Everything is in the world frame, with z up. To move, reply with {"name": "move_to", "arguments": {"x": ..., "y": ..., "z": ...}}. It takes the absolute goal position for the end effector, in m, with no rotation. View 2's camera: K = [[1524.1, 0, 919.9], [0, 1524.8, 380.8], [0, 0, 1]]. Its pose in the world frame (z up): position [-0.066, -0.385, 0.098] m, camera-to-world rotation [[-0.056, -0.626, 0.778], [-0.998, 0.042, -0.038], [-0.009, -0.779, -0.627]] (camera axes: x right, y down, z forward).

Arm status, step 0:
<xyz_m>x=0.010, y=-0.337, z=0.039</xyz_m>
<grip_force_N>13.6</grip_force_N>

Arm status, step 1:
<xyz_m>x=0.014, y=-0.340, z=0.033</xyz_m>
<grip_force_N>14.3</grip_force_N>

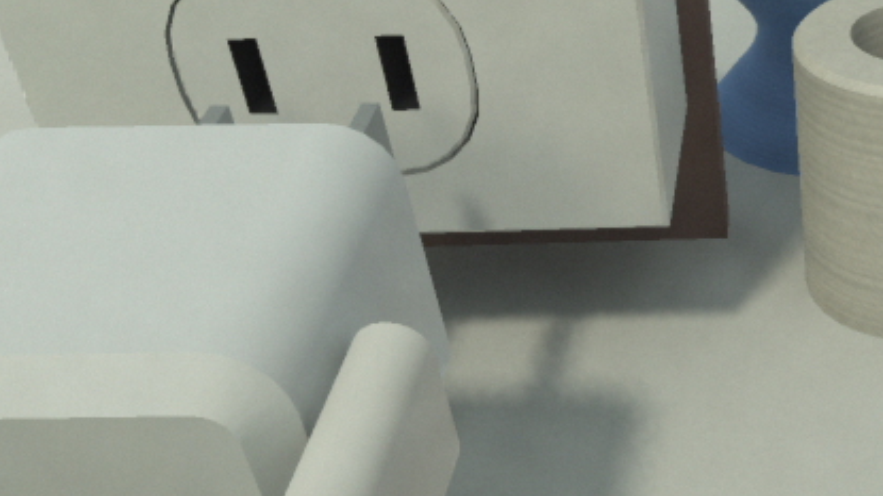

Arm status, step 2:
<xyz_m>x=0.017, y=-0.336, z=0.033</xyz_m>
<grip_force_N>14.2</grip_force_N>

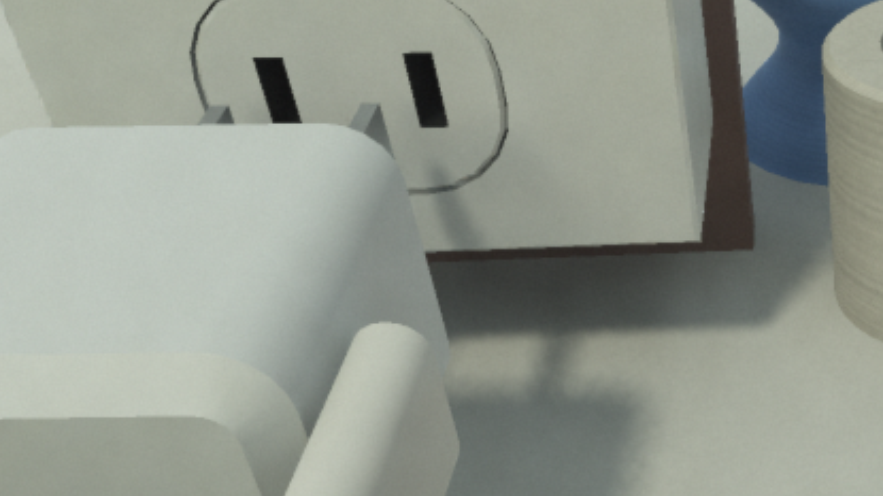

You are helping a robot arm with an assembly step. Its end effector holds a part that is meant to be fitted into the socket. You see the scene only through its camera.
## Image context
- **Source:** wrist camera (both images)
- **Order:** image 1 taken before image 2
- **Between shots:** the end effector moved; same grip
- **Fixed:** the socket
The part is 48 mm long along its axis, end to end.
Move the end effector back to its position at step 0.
{"name": "move_to", "arguments": {"x": 0.010, "y": -0.337, "z": 0.039}}
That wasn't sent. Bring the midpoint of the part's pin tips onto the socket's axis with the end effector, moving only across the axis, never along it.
{"name": "move_to", "arguments": {"x": 0.017, "y": -0.339, "z": 0.034}}
